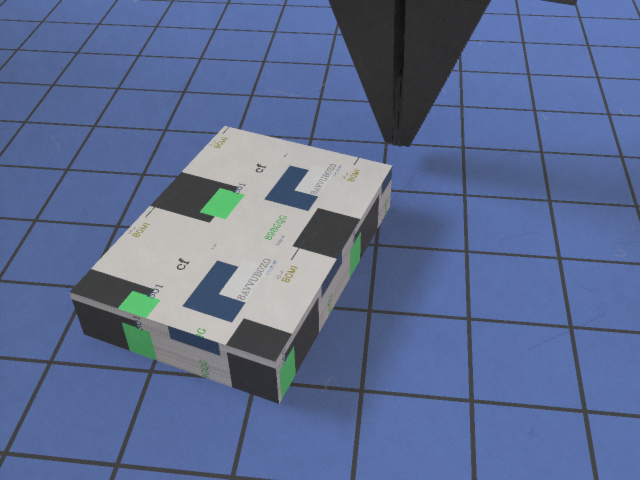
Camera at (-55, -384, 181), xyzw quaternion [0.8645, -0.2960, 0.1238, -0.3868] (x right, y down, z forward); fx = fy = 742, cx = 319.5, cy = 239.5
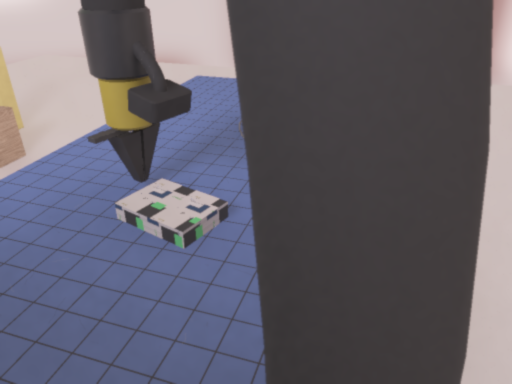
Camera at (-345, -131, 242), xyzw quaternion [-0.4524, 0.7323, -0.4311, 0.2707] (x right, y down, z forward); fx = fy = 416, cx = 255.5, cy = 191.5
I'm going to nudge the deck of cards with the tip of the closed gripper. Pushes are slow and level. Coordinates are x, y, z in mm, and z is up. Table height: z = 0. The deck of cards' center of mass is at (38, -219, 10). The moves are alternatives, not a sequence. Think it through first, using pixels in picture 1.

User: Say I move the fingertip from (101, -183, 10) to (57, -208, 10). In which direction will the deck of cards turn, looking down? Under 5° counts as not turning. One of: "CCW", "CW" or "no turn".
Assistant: Center of mass: (247, 244)
Path: (330, 133) to (277, 206)
The line of the push goes through the center of mass.
That leaves almost no lever to turn it.
Answer: no turn

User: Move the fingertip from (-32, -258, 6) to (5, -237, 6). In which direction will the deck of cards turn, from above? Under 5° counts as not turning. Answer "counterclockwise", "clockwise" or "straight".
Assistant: Center of mass: (247, 244)
Path: (114, 435) to (194, 326)
The line of the push goes through the center of mass.
That leaves almost no lever to turn it.
Answer: straight

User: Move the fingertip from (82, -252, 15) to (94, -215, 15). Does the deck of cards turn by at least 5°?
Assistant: Center of mass: (247, 244)
Path: (411, 228) to (367, 165)
Looking along the push, its line passes 53 mm right of the center of mass.
Pushing on the right turns it counterclockwise.
Answer: Yes.

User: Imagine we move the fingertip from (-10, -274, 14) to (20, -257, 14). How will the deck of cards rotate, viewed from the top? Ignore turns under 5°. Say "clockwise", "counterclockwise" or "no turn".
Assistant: Center of mass: (247, 244)
Path: (210, 417) to (267, 326)
Looking along the push, its line passes 25 mm right of the center of mass.
Pushing on the right turns it counterclockwise.
Answer: counterclockwise

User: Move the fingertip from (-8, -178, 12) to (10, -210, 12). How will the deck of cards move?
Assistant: Center of mass: (247, 244)
Path: (73, 232) to (164, 260)
Looking along the push, its line passes 20 mm right of the center of mass.
Pushing on the right turns it counterclockwise.
Answer: It slides, and turns counterclockwise by about 10° (seen from above).

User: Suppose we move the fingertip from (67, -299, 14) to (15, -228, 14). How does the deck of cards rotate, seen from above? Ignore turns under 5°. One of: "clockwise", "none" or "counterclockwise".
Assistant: Center of mass: (247, 244)
Path: (479, 337) to (203, 280)
Looking along the push, its line passes 24 mm left of the center of mass.
Pushing on the left turns it clockwise.
Answer: clockwise

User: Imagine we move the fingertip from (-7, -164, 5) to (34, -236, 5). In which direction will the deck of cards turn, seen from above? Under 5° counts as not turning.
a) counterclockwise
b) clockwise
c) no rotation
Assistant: Center of mass: (247, 244)
Path: (64, 224) to (267, 287)
Looking along the push, its line passes 12 mm right of the center of mass.
Pushing on the right turns it counterclockwise.
Answer: a
